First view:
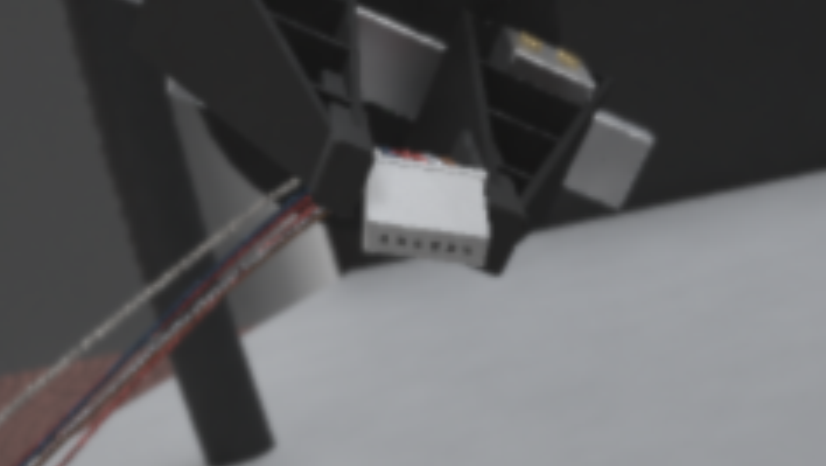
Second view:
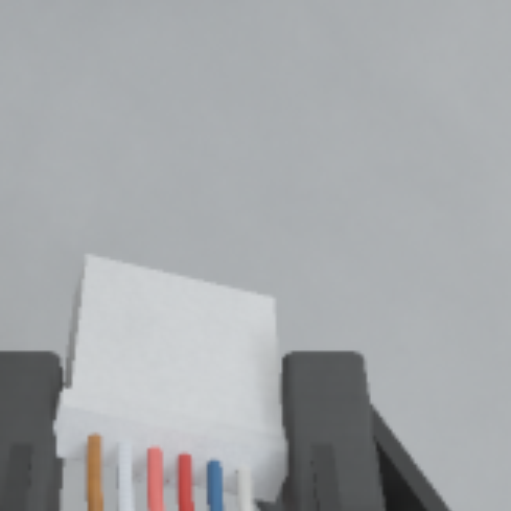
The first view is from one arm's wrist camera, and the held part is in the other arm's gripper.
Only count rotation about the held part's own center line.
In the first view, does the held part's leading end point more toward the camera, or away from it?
toward
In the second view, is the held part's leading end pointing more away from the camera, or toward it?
away
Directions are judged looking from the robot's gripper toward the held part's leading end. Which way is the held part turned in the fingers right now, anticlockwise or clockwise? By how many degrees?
15° clockwise
